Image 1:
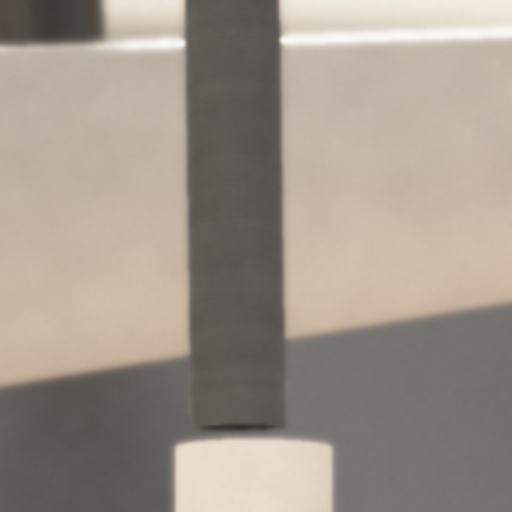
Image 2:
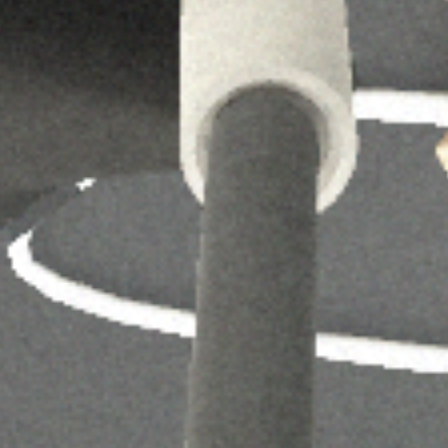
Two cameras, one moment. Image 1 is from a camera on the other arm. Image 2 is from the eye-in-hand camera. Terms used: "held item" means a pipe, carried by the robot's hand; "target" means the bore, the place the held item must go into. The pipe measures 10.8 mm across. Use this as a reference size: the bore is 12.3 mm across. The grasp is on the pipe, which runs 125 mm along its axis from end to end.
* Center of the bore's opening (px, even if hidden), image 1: (253, 447)
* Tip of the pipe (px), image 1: (238, 427)
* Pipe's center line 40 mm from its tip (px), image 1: (233, 70)
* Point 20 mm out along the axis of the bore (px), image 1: (253, 271)
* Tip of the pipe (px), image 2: (263, 147)
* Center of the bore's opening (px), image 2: (268, 150)
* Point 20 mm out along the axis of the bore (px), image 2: (273, 270)
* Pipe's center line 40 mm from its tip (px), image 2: (251, 407)
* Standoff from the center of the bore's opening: 2.3 mm
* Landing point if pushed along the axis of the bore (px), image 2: (262, 134)
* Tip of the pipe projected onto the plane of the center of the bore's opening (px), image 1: (238, 447)

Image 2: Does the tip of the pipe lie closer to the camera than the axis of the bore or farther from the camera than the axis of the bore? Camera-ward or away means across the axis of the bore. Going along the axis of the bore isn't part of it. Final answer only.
Closer

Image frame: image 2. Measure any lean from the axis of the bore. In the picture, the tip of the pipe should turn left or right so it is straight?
left

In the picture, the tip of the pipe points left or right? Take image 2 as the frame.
right
